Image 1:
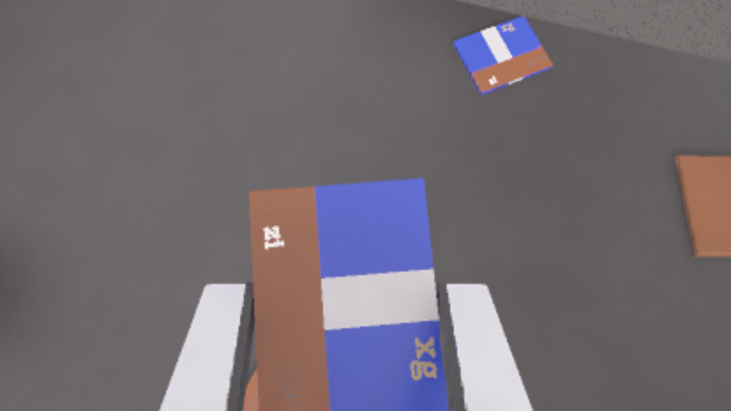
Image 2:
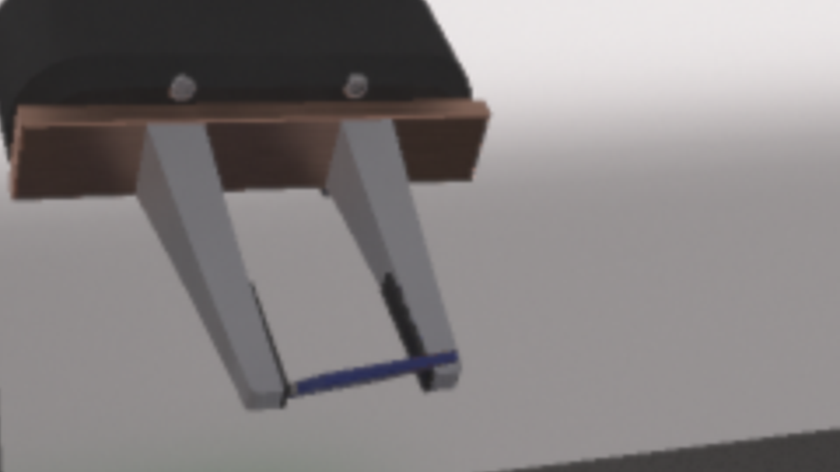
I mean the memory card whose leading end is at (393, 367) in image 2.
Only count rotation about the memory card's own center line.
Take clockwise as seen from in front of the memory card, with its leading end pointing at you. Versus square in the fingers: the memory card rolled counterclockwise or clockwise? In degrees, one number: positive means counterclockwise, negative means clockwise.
4
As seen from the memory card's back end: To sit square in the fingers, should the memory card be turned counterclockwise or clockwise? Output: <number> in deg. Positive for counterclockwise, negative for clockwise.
4
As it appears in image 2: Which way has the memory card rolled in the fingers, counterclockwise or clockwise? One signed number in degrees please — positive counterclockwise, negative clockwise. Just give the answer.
4
